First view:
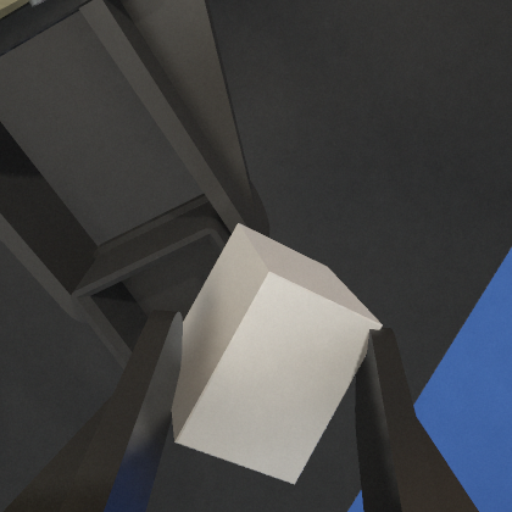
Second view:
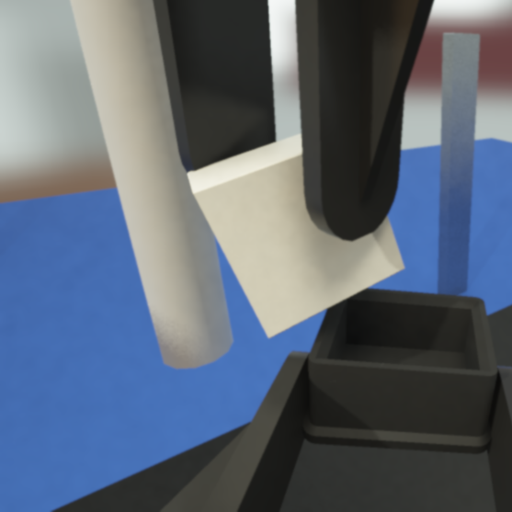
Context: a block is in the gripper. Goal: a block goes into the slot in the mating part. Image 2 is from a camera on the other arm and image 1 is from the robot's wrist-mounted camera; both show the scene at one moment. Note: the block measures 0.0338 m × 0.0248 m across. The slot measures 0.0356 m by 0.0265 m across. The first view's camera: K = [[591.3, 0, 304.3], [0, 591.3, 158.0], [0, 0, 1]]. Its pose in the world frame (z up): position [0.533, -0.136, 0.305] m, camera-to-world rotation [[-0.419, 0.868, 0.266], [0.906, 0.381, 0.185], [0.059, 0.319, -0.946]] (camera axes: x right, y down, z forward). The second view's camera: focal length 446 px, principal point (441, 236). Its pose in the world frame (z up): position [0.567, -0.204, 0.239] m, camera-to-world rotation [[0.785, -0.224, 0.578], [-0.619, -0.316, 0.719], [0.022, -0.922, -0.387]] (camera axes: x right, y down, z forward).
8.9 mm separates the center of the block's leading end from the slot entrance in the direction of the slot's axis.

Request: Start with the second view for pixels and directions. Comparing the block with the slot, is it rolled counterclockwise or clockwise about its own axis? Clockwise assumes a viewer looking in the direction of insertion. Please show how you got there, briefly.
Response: Across its leading end, its midline runs from (259, 315) to (384, 254)
Matched to the slot, that would run from (262, 297) to (390, 268)
So it's rolled about 31° counterclockwise
Final answer: Counterclockwise
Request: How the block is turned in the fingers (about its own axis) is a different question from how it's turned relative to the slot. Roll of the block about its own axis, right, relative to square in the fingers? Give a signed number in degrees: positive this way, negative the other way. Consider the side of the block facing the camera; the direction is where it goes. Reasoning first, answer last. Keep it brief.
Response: Across its leading end, its midline runs from (259, 315) to (384, 254)
Square in the fingers, that would run from (271, 325) to (369, 249)
So it's rolled about 25° left
Final answer: -25
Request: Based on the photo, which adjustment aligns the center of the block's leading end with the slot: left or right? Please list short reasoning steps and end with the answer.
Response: Leading end at (325, 283), slot at (407, 325)
Gap along the axis ≈ 8.9 mm
Pushed straight in, it lands at (325, 313)
Its miss has a component of 82.8 px left
Scale that way ≈ 3.93 px/mm
Offset = 82.8 / 3.93 = 21.1 mm
Final answer: Right
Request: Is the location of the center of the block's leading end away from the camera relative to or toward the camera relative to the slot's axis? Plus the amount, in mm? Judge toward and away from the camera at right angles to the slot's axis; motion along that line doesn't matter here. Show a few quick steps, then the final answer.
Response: The second view: leading end at (325, 283), slot at (407, 325)
The first view: leading end at (248, 308), slot at (174, 313)
Let g be the gap along the axis, d the offset away from the second view's camera, and s the offset to the right in the second view
s ≈ -21.1 mm
In the second view it looks 8.7 mm out along the axis: 0.82 g + 0.57 d + 0.06 s = 8.7
In the first view it looks 15.8 mm across the axis (right is positive): 0.83 d - 0.56 s = 15.8
Solving: g = 8.8 mm, d = 4.8 mm
Final answer: Away, 4.8 mm
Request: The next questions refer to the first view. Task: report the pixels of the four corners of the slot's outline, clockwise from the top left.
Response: (87, 300), (207, 243), (261, 325), (144, 376)
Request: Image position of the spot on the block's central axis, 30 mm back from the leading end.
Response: (277, 370)
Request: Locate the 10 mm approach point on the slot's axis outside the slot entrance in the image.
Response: (164, 337)
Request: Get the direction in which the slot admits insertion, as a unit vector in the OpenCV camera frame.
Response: [0.02, -0.35, 0.94]
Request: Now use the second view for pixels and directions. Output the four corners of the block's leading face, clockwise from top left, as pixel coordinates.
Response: (250, 296), (367, 241), (405, 269), (269, 339)
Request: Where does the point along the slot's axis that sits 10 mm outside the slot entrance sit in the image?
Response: (410, 291)
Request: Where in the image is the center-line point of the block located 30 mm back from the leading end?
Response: (278, 171)
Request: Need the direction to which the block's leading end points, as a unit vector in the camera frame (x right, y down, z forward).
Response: [0.24, 0.87, 0.42]
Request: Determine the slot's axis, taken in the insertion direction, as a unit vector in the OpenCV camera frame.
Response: [-0.11, 0.91, 0.39]
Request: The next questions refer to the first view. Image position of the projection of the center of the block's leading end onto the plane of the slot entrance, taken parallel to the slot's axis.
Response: (252, 287)
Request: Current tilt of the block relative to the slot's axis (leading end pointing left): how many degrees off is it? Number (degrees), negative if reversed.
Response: 13
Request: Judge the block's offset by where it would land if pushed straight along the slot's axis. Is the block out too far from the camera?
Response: No
